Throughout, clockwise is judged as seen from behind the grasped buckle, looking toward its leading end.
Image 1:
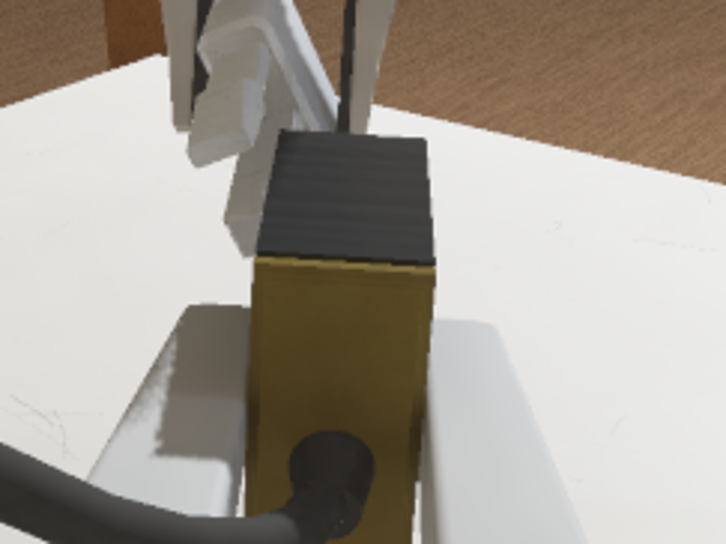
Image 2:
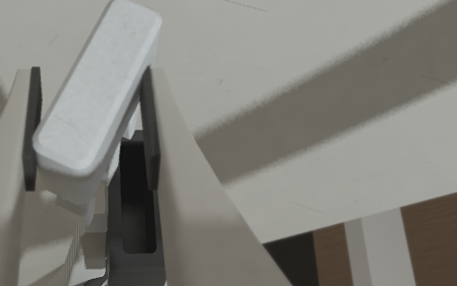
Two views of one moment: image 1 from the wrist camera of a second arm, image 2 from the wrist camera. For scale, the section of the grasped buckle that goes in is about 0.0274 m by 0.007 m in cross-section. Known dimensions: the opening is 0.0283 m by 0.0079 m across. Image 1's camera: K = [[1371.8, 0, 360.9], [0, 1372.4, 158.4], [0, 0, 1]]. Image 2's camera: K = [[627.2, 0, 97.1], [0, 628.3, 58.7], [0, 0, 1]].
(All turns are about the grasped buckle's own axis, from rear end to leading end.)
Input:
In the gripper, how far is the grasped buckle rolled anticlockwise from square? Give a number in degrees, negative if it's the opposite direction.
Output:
-26

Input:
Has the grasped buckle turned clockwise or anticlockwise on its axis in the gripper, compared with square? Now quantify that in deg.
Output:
clockwise, 26°

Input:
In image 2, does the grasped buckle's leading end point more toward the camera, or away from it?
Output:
away
